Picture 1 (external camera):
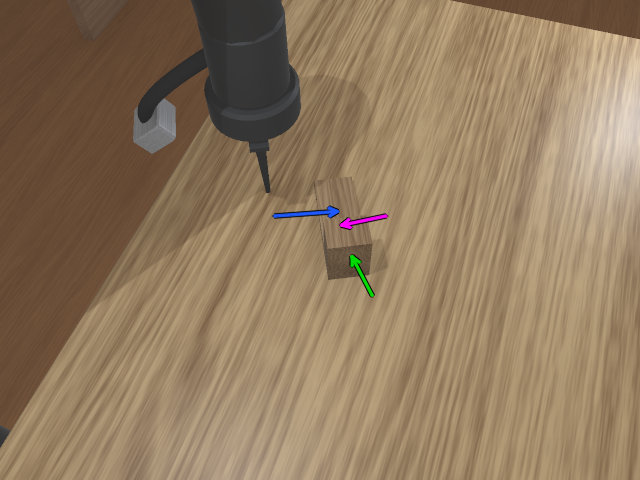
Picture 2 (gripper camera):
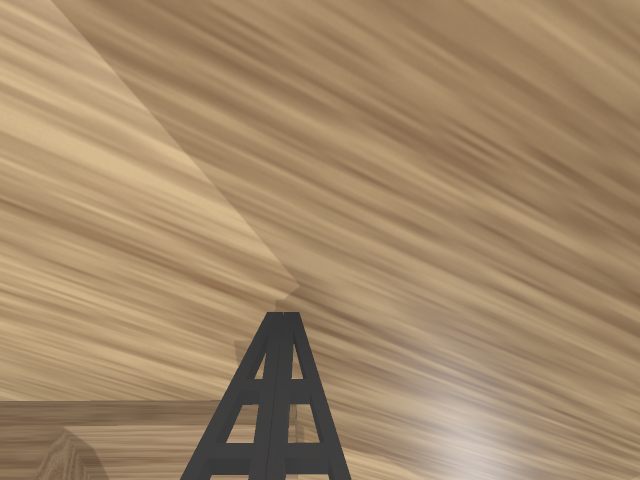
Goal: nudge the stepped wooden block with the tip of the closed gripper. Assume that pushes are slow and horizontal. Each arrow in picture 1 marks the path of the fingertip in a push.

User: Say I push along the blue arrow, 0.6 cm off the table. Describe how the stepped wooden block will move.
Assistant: It slides, and turns clockwise by about 20° (seen from above).
